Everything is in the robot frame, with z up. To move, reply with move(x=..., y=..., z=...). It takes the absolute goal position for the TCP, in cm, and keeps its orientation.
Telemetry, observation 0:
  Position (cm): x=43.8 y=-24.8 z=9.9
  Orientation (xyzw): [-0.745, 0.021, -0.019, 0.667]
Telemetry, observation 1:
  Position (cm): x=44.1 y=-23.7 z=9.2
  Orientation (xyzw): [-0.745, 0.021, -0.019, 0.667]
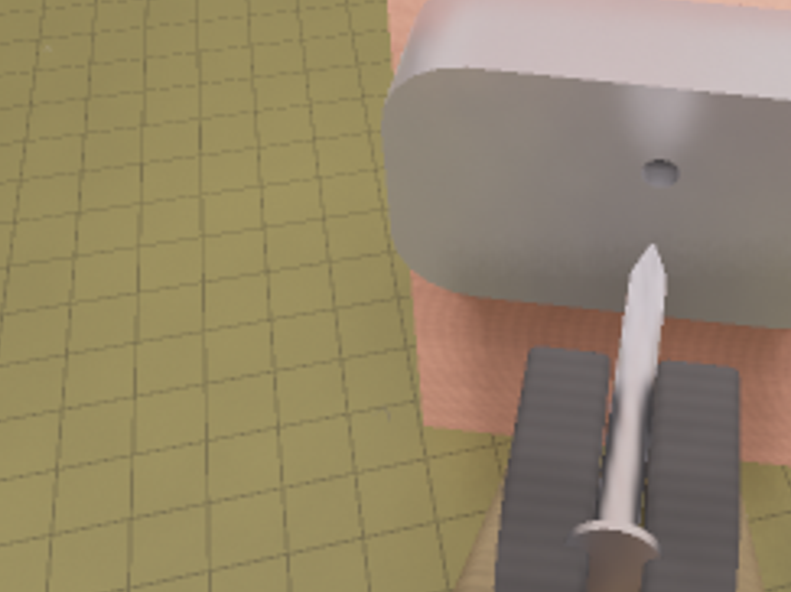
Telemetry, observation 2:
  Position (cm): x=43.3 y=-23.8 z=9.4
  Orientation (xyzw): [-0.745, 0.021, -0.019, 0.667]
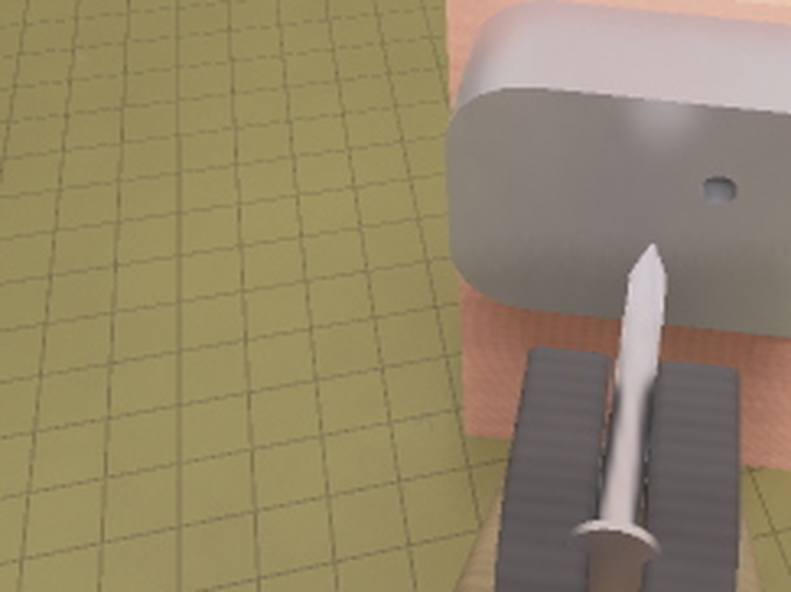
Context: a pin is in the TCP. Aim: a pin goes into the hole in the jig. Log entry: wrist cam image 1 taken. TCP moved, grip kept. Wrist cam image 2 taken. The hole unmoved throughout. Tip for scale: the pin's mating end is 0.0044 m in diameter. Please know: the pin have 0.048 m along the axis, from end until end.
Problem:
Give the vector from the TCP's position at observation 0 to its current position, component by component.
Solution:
x=-0.5 y=1.0 z=-0.5
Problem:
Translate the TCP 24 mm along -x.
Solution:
move(x=40.9, y=-23.8, z=9.4)
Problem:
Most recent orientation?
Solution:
[-0.745, 0.021, -0.019, 0.667]
